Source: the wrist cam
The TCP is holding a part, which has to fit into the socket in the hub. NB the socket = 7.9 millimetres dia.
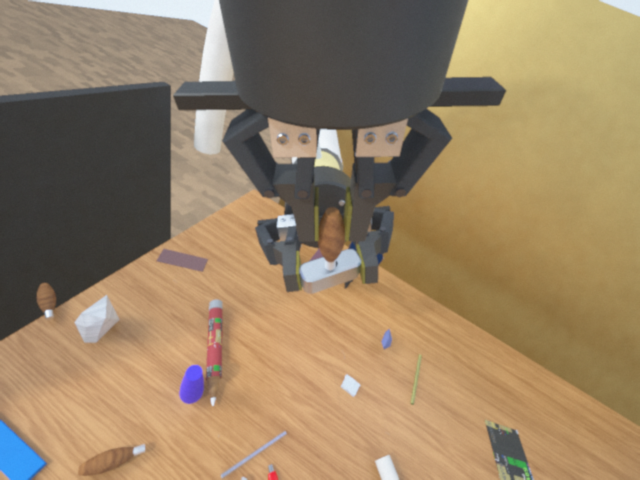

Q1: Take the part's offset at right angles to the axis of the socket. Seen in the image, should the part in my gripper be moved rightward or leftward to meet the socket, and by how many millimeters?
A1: Rightward, 1.1 mm

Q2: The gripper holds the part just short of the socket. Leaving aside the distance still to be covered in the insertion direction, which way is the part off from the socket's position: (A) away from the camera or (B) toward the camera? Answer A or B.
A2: B
